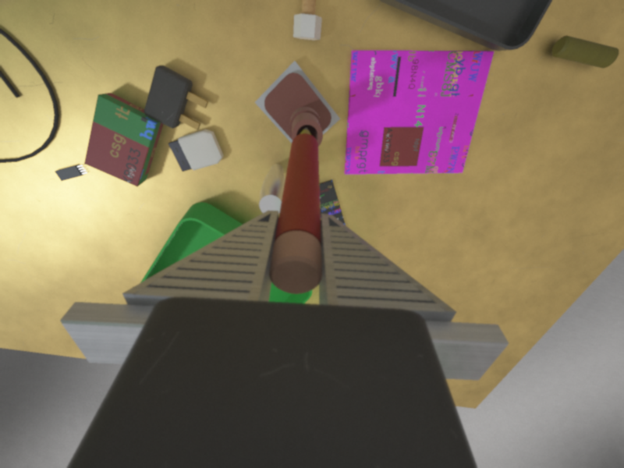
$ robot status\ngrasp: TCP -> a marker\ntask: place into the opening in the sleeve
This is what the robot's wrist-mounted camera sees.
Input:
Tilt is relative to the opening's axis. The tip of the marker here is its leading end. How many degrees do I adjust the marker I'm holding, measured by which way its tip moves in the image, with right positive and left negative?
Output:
-3°
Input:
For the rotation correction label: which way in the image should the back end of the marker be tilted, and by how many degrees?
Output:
Right, 3°
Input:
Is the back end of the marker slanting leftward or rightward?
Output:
It slants leftward.
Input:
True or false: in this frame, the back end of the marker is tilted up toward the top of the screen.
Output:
False
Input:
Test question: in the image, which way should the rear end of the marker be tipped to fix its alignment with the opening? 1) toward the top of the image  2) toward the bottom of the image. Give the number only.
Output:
1
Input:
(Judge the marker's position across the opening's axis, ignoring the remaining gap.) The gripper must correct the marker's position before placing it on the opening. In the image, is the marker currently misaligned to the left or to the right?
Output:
To the left
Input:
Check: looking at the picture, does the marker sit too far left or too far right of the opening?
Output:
Too far left
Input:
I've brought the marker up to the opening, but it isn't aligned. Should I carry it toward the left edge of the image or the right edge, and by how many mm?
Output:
The right edge, 1.6 mm
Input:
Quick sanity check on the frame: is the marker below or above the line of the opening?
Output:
Above
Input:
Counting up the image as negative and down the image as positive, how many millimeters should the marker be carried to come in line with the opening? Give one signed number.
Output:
+9.6 mm
